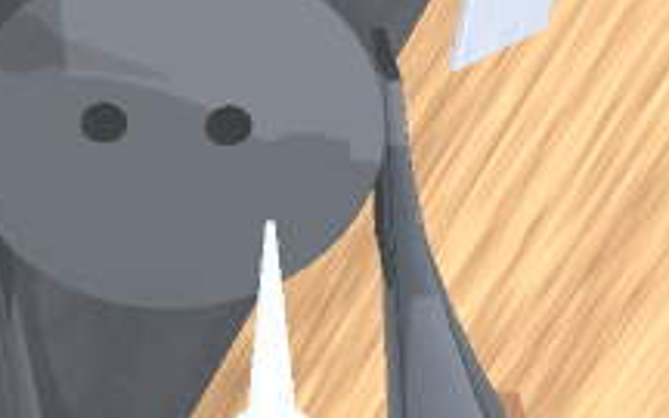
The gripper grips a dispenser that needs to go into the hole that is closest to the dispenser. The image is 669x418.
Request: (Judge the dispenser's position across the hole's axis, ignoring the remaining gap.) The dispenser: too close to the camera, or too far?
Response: Too close
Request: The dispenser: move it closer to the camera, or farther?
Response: Farther
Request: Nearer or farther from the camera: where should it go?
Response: farther
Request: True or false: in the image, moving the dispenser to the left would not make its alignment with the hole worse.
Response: True
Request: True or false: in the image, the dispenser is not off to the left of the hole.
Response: True
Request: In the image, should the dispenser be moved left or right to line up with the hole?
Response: Left
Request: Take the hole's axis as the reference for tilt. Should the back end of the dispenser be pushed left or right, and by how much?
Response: Right, 3.1°
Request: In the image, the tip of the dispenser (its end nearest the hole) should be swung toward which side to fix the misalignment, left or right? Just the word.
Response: left
